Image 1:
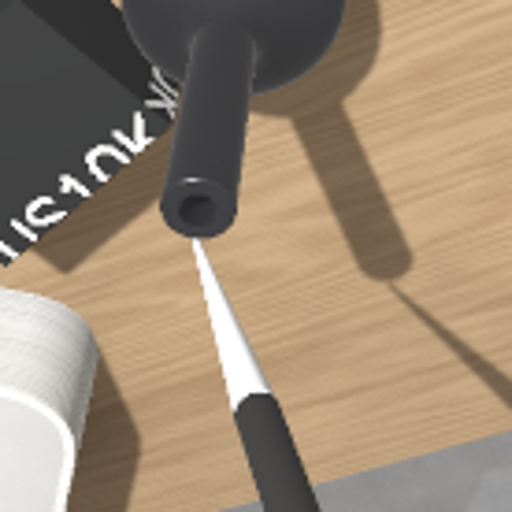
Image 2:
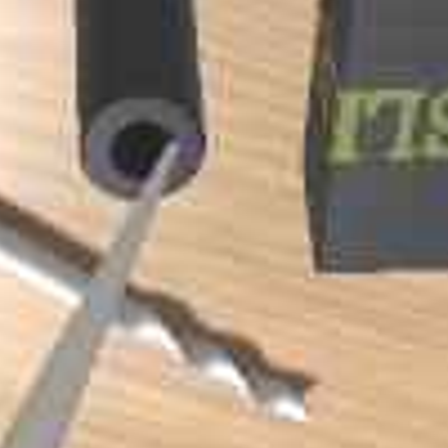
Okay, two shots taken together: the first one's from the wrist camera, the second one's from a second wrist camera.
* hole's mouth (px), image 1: (198, 210)
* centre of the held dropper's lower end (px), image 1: (196, 241)
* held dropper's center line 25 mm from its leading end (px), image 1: (223, 318)
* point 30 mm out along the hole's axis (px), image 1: (176, 345)
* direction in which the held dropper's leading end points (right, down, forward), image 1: [-0.23, -0.30, 0.93]
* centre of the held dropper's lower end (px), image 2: (172, 148)
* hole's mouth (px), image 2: (142, 150)
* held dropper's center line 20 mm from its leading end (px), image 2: (103, 294)
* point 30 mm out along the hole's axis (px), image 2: (155, 389)
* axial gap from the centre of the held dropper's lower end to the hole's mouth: 3.0 mm
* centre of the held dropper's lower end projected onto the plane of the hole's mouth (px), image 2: (171, 126)
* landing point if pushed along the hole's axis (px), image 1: (198, 229)

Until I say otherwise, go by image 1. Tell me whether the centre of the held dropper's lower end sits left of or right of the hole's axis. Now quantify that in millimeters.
0.5 mm right

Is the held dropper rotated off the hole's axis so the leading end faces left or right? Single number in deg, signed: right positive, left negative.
-12

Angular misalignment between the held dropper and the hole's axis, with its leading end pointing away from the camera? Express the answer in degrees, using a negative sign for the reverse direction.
16

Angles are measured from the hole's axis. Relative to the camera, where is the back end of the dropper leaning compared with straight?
Toward the camera

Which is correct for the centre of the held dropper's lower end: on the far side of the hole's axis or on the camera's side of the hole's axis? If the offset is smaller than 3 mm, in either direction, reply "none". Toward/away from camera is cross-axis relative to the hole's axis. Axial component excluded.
far side

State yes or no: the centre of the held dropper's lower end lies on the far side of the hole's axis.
yes

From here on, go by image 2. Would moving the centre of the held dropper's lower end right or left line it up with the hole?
left

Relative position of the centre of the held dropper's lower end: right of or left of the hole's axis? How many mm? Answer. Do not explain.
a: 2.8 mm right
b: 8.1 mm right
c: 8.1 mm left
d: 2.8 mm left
a
